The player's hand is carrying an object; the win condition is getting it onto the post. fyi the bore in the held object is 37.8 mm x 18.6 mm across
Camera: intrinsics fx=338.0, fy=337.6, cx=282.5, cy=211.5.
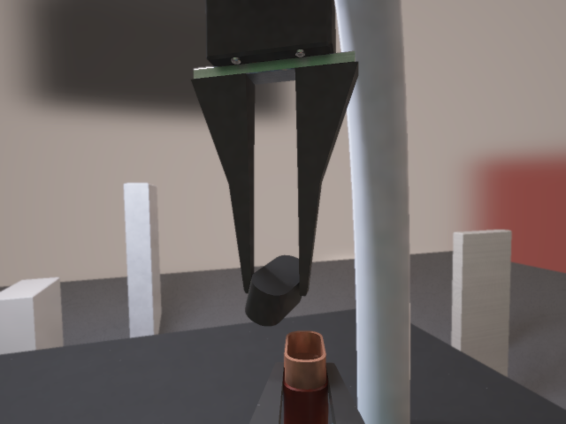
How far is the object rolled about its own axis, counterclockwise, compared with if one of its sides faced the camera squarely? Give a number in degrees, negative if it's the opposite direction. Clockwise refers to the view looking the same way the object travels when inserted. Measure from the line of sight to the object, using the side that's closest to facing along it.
-24
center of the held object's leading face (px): (274, 303)
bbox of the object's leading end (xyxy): [244, 283, 300, 326]
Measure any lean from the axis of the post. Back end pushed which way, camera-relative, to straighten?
Away from the camera.
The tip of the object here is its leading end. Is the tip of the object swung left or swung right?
It's swung left.
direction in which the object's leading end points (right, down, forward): [-0.22, 0.88, 0.43]
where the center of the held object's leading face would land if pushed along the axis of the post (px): (274, 319)
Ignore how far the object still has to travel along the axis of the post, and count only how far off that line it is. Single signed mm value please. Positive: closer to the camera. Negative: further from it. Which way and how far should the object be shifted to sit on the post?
38
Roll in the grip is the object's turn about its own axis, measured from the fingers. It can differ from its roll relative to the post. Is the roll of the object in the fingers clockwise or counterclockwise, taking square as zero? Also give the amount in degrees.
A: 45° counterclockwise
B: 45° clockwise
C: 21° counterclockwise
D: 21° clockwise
D
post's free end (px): (304, 344)
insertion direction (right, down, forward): [0.01, 1.00, -0.01]
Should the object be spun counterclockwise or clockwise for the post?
Counterclockwise
